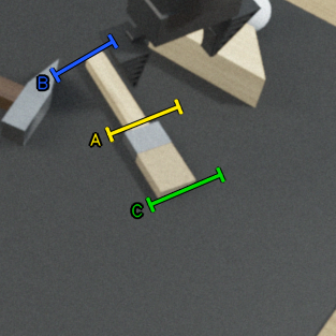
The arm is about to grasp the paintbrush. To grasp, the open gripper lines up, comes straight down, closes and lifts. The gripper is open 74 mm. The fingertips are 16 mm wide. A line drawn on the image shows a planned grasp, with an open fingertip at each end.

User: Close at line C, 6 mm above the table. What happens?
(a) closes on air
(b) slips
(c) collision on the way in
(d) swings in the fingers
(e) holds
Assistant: e
